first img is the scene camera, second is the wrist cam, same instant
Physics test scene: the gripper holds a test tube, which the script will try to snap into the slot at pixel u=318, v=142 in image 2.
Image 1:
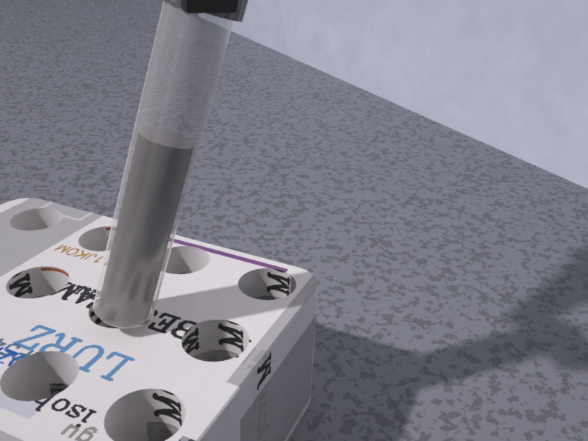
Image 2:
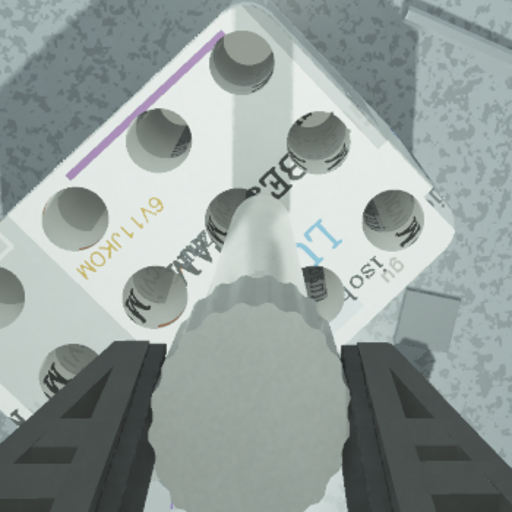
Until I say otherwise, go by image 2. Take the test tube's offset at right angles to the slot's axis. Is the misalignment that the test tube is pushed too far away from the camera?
Yes

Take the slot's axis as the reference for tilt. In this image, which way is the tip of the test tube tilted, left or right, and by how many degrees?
Left, 2 degrees

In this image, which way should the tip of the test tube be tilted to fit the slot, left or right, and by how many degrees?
Right, 2 degrees

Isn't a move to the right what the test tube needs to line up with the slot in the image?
Yes

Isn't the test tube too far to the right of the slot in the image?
No

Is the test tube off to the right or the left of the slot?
It's off to the left.

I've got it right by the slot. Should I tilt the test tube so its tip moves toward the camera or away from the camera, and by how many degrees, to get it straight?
Tip toward the camera, 17°

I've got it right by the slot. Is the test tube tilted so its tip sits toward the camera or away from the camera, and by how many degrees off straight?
Tip away from the camera, 17°

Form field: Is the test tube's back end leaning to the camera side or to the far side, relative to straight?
The back end leans 17° to the camera side.
